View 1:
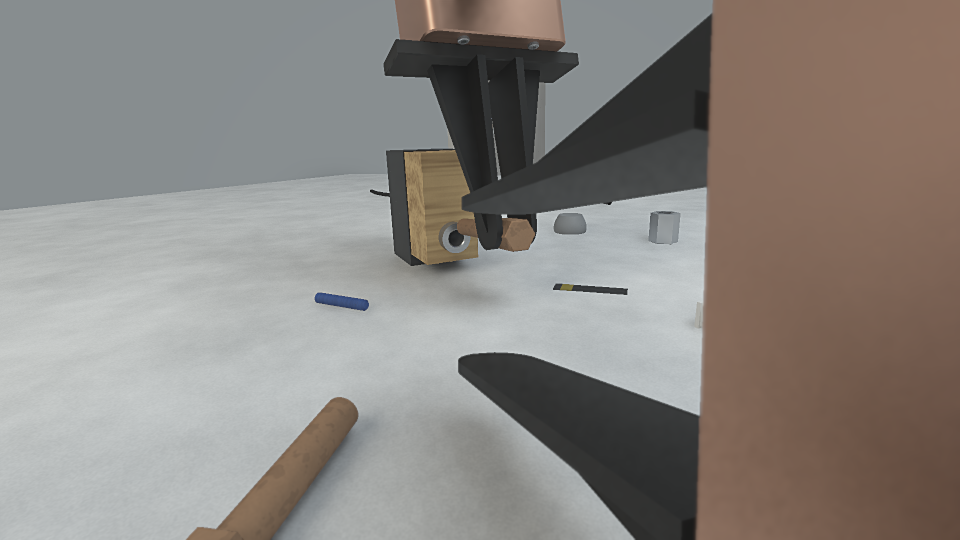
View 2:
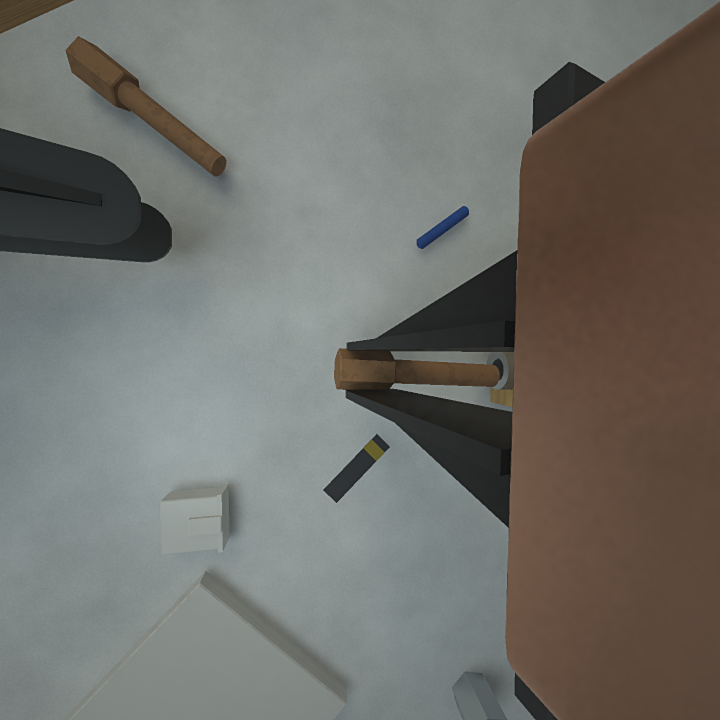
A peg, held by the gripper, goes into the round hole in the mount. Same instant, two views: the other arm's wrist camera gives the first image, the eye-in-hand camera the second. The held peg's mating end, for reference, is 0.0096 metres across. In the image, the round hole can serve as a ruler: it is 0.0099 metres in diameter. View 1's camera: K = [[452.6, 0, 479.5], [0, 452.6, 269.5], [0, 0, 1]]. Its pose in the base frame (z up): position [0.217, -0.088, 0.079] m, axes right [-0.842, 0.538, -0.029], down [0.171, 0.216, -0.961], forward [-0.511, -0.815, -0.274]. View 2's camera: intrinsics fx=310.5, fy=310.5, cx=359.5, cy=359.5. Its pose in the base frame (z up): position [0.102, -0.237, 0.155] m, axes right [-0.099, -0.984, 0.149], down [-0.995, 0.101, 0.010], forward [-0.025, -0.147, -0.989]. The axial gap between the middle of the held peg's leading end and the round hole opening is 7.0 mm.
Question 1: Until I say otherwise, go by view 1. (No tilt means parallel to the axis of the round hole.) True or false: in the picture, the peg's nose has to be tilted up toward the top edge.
True
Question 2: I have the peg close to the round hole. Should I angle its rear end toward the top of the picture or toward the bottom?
Bottom
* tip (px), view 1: (464, 226)
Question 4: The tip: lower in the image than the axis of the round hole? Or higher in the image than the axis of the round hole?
higher
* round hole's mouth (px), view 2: (496, 369)
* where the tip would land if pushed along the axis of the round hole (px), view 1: (459, 224)
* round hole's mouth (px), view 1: (456, 238)
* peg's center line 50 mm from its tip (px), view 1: (502, 232)
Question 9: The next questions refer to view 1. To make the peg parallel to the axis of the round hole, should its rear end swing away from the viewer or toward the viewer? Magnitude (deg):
away, 4 deg
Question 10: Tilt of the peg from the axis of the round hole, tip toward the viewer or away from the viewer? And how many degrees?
away, 4 deg
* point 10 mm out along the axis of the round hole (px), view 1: (463, 241)
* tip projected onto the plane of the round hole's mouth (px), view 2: (506, 376)
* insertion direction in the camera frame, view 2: [0.99, 0.02, 0.15]
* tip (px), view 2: (492, 375)
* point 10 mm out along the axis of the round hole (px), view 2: (476, 369)
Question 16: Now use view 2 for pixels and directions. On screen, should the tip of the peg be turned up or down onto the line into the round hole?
up
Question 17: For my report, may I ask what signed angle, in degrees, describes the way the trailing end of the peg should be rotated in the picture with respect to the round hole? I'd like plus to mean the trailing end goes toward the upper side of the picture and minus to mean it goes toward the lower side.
-2°
